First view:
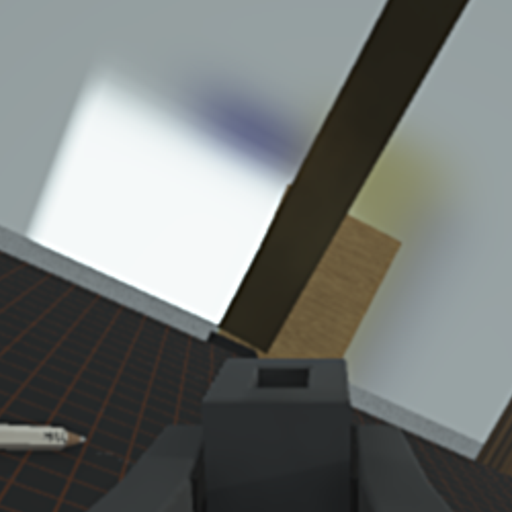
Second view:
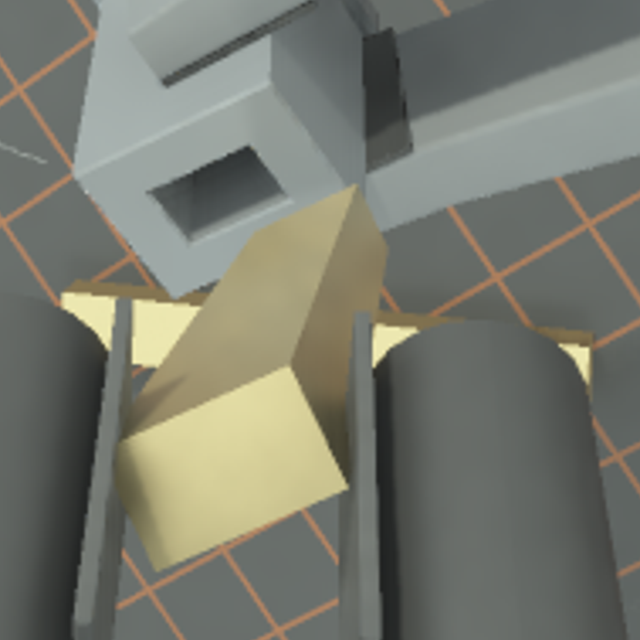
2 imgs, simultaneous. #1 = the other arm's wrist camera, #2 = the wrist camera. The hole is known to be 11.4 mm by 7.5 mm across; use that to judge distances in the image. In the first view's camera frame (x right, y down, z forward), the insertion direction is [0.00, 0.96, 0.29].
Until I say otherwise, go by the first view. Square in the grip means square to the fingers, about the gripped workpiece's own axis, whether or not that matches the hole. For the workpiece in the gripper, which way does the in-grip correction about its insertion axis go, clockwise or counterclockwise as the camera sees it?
clockwise

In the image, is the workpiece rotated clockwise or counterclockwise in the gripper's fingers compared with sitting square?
counterclockwise

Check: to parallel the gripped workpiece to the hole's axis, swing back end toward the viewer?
No

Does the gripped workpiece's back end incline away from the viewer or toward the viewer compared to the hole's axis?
Toward

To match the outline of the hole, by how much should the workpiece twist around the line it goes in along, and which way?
Anticlockwise, 3°.

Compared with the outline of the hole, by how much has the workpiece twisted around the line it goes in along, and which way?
Clockwise, 3°.

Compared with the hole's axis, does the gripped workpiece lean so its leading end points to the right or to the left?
Left

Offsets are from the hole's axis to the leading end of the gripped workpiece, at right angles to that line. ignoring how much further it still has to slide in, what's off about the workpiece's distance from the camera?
it's too close

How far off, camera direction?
9 mm too close to the camera.
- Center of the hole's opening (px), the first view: (281, 376)
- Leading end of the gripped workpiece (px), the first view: (250, 324)
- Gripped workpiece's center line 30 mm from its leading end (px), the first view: (378, 91)
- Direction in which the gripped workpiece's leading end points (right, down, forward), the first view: [-0.49, 0.75, 0.45]
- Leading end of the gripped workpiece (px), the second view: (321, 239)
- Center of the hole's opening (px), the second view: (219, 197)
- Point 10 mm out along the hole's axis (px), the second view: (214, 264)
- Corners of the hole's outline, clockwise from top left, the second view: (149, 193), (249, 146), (289, 200), (190, 245)
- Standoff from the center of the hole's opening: 9 mm
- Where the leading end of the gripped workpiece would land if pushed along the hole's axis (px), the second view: (321, 179)
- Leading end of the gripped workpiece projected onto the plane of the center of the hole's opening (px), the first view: (252, 395)
